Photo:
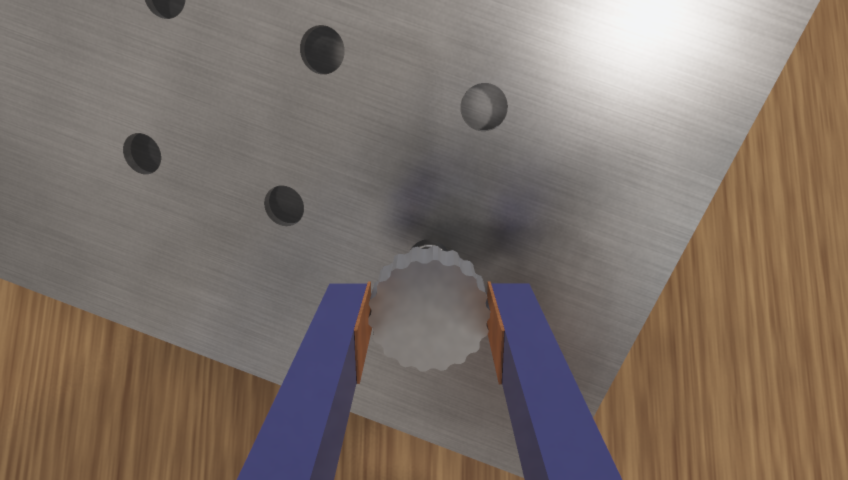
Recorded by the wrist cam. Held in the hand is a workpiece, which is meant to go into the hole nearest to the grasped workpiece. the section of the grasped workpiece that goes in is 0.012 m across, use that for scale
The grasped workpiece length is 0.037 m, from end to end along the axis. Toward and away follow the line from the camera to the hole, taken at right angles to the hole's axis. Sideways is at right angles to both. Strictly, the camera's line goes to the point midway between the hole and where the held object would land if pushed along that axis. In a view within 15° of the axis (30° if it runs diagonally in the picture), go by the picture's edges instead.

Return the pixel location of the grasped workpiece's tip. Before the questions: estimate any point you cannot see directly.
(429, 262)
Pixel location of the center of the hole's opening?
(429, 259)
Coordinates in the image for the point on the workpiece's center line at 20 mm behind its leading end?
(429, 288)
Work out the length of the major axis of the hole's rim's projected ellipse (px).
42
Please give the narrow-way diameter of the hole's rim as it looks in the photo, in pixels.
39
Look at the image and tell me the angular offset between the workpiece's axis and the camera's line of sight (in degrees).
20.3
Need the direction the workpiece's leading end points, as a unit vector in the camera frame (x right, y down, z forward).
[0.01, -0.31, 0.95]
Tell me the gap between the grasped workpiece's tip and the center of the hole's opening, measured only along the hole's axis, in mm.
2.5
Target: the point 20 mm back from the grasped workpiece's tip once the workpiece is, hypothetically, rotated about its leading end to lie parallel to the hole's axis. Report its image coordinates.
(418, 288)
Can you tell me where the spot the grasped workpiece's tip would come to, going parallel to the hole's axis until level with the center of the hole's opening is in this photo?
(430, 259)
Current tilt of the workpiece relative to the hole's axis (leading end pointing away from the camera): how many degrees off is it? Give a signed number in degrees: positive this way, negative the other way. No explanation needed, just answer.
+2.9
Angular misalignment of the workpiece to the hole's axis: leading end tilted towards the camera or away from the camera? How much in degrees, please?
2.9° away
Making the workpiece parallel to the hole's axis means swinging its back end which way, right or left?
left
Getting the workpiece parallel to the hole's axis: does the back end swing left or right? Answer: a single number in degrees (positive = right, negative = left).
-7.5
